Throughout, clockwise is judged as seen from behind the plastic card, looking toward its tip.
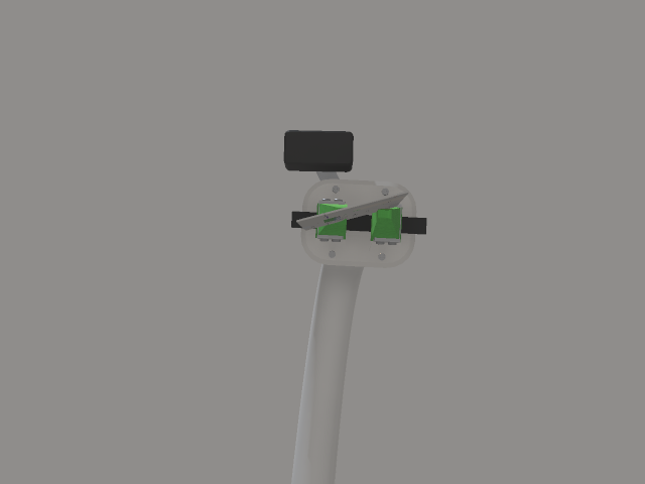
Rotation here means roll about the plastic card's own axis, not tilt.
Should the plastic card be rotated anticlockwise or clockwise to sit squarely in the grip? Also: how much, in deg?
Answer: anticlockwise, 18°
